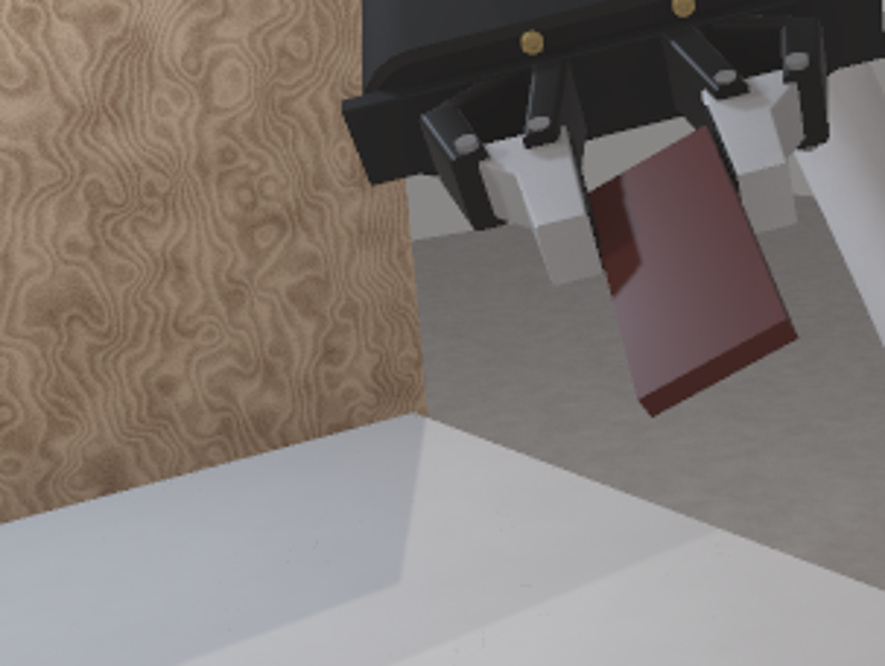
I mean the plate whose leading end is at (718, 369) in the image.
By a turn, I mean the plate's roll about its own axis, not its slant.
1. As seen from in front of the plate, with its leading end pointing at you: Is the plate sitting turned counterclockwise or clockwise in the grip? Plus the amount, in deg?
Counterclockwise, 18°
